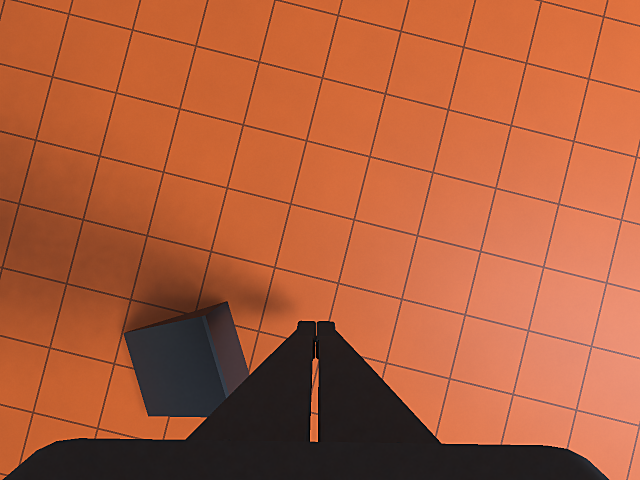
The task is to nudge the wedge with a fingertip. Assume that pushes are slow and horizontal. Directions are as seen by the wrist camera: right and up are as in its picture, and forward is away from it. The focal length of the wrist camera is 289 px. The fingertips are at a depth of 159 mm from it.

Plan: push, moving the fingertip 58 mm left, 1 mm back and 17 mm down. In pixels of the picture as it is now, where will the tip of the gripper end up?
(210, 362)

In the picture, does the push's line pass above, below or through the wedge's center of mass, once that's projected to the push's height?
Through it

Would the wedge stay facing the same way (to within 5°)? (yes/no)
yes
